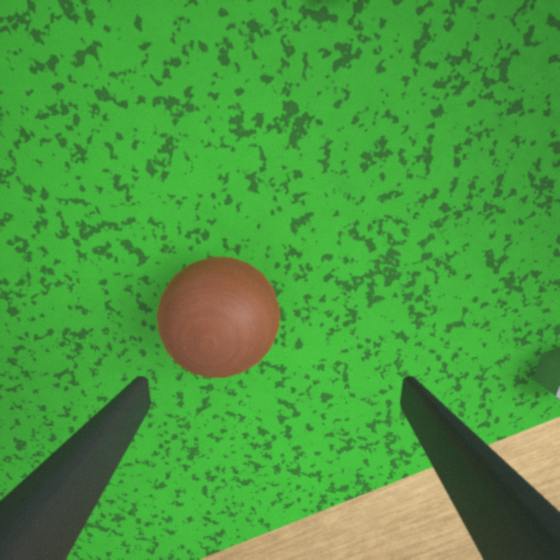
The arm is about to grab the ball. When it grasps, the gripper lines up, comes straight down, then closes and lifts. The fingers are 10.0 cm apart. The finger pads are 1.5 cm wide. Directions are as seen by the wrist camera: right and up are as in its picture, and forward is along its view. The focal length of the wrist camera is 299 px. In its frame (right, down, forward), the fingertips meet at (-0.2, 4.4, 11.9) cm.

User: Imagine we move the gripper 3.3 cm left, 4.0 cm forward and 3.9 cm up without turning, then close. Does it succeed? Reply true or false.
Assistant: false
